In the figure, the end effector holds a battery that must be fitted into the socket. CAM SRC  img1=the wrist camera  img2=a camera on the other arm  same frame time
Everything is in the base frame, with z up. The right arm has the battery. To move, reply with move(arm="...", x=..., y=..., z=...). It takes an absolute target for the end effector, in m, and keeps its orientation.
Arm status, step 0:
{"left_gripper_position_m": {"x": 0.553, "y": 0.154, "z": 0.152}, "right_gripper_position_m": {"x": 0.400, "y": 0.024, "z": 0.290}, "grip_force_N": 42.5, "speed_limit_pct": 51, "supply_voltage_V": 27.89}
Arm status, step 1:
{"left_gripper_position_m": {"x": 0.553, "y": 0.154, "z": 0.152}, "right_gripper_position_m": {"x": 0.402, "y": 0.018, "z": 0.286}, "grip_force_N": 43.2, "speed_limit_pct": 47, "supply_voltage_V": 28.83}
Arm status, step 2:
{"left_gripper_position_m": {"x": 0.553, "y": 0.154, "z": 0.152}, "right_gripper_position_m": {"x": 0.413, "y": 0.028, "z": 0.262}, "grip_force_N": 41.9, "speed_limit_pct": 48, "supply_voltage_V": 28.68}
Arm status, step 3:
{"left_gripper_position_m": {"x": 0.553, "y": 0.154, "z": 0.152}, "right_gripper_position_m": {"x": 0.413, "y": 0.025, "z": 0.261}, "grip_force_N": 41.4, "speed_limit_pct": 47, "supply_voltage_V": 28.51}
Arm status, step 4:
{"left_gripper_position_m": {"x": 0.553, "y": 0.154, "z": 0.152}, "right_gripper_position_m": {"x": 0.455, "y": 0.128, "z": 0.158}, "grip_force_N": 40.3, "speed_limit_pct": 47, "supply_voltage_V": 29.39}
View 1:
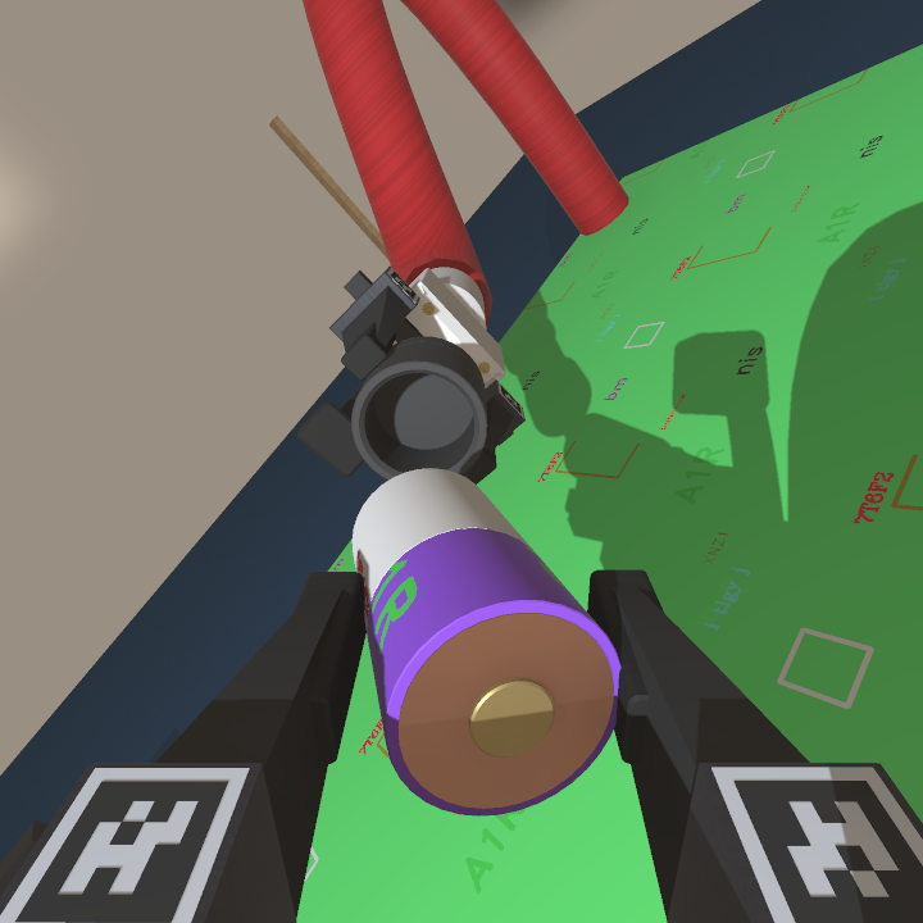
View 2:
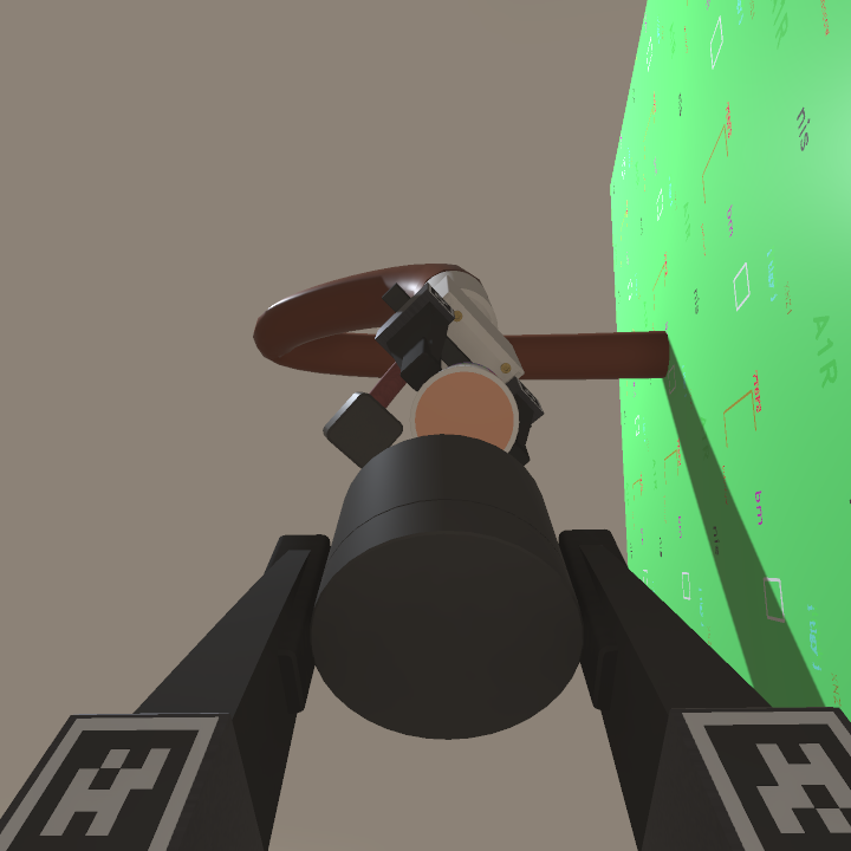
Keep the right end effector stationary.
move(arm="right", x=0.455, y=0.128, z=0.158)
